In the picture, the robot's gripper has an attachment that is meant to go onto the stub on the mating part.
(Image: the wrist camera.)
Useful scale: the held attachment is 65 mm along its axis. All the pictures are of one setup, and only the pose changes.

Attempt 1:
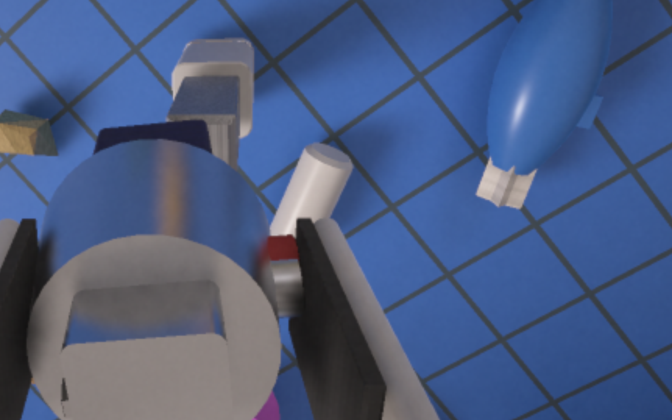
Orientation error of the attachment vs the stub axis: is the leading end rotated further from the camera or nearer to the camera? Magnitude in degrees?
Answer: 0°
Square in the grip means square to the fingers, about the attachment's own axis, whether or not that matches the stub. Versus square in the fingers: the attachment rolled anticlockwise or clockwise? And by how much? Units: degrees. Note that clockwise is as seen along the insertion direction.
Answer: 6° anticlockwise
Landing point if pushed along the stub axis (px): [172, 133]

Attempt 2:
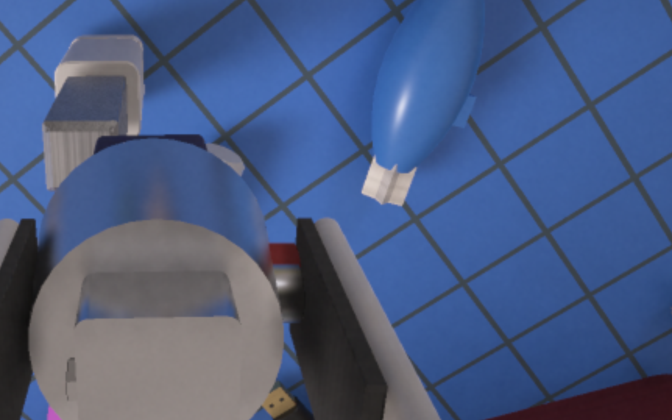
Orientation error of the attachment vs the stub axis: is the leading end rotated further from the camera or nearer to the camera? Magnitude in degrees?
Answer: 3° further
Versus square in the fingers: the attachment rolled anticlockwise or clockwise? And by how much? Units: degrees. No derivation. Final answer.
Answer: 0°
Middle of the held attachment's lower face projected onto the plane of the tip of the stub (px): [151, 163]

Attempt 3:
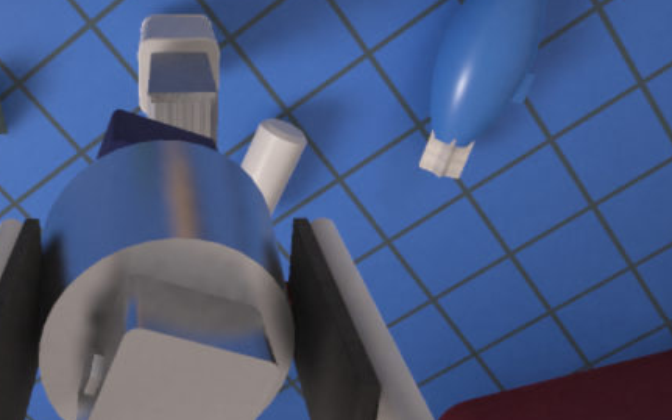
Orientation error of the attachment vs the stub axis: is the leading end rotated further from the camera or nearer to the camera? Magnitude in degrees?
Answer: 1° nearer
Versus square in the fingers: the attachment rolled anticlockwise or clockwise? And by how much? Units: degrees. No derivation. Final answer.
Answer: 21° clockwise
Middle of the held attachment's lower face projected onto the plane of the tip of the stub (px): [150, 128]

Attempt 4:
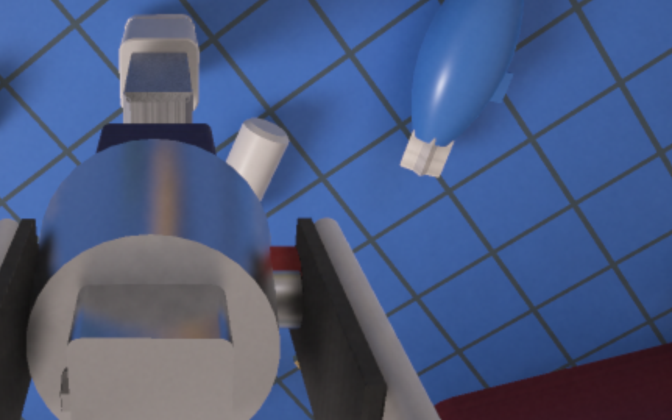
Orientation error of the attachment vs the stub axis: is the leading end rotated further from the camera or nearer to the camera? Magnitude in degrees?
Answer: 0°
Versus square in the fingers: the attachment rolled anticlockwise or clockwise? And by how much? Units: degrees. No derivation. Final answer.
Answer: 0°
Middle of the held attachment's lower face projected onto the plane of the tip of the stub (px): [158, 127]

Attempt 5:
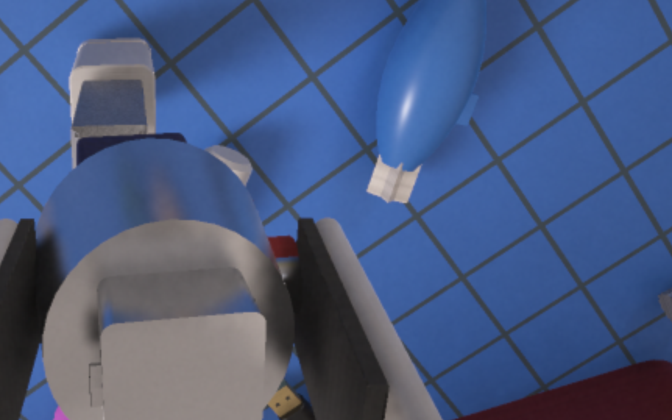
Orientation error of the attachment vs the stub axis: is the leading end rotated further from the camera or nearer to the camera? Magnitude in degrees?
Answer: 2° further
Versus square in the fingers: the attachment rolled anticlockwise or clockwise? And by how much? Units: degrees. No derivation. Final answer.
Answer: 0°
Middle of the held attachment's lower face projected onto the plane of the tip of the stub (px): [131, 163]

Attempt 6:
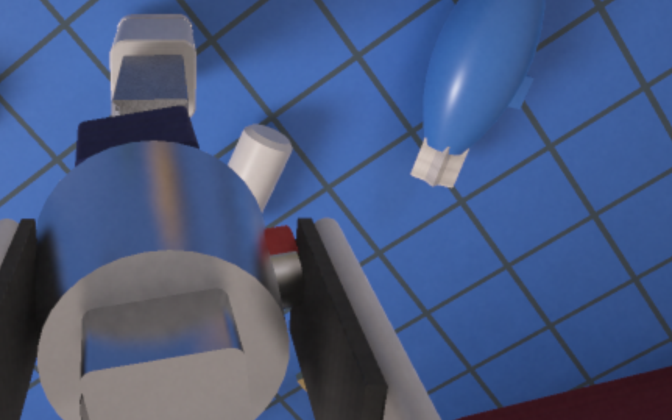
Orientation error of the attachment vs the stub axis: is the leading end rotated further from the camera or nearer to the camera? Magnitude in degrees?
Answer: 4° nearer
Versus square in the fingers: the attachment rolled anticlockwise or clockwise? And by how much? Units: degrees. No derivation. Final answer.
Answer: 8° anticlockwise
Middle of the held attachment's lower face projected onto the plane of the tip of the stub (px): [142, 138]

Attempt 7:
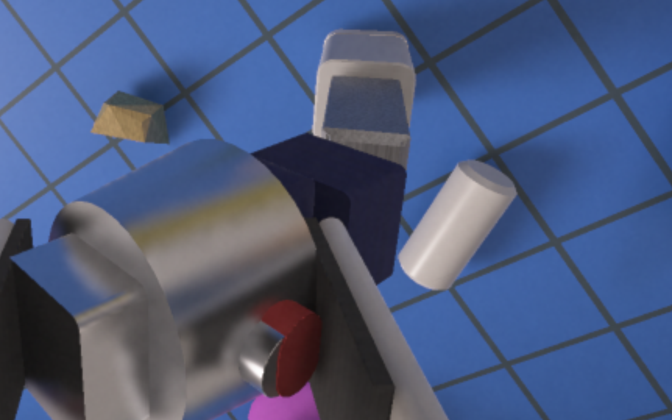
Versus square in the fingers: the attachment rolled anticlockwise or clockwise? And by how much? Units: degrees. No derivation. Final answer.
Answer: 0°
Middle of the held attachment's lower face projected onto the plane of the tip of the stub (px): [347, 171]
